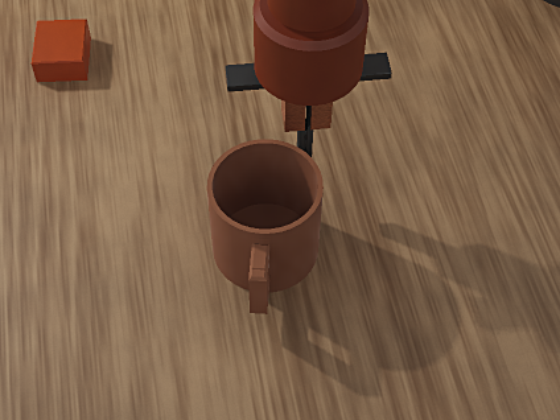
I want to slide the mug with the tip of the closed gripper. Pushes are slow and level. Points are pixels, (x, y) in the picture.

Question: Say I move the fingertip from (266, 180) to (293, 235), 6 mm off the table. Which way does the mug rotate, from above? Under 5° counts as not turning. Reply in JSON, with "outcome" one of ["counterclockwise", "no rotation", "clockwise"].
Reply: {"outcome": "clockwise"}
